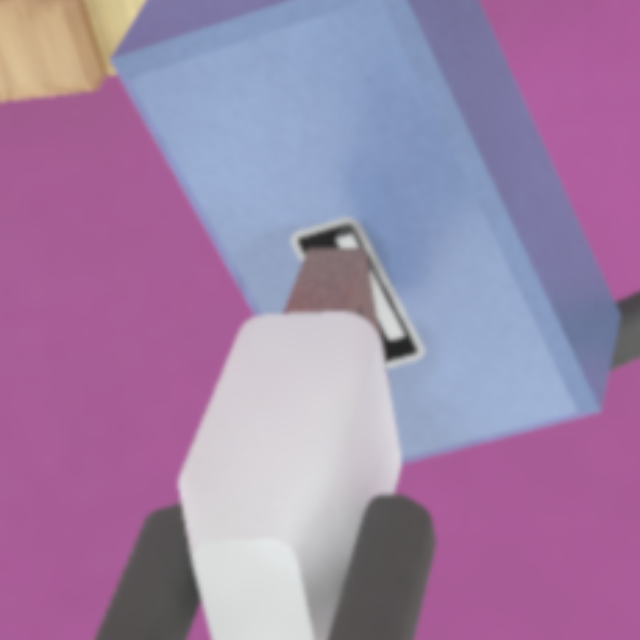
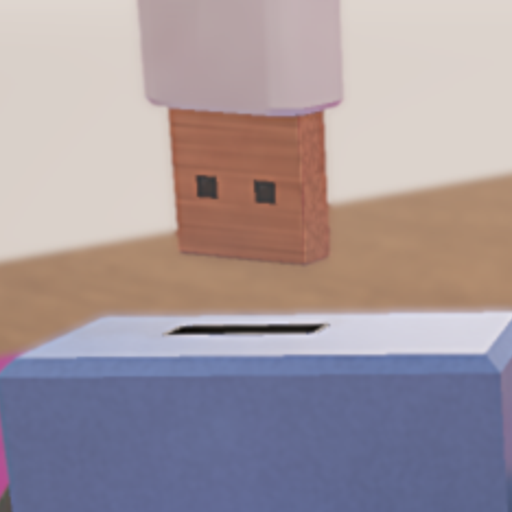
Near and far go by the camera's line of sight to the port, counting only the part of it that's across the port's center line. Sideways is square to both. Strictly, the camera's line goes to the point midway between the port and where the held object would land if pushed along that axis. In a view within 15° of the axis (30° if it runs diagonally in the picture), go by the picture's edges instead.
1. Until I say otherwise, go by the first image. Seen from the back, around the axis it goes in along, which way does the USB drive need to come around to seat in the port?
Counterclockwise
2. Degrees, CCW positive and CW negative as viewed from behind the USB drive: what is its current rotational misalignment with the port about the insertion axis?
-16.1°
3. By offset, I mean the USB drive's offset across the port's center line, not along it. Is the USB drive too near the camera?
Yes
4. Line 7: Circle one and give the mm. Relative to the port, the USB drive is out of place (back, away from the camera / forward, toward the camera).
Forward, toward the camera, 2.1 mm
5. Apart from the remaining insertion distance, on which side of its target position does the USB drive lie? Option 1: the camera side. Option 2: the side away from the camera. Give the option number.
1
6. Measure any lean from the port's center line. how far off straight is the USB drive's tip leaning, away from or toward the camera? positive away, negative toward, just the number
+4.7°
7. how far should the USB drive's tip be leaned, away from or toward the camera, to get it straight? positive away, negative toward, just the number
-4.7°
